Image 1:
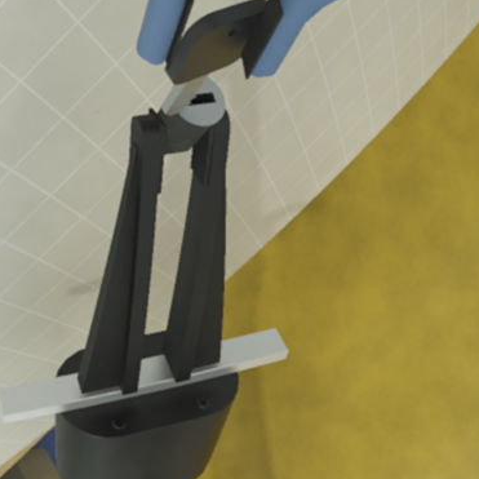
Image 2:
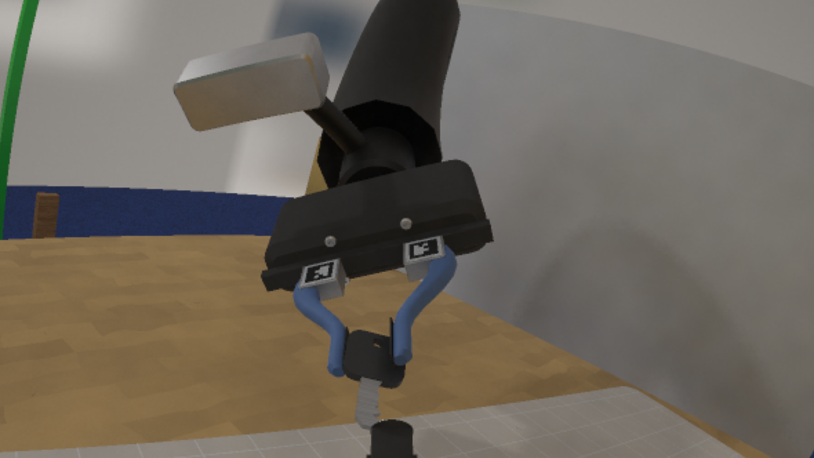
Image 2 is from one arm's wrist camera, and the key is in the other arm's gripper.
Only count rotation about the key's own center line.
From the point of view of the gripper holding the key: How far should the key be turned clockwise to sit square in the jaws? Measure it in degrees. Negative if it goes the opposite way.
+30
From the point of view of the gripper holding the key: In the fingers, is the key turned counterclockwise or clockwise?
Counterclockwise
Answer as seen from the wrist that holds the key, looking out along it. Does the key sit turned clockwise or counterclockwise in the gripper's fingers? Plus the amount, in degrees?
Counterclockwise, 30 degrees
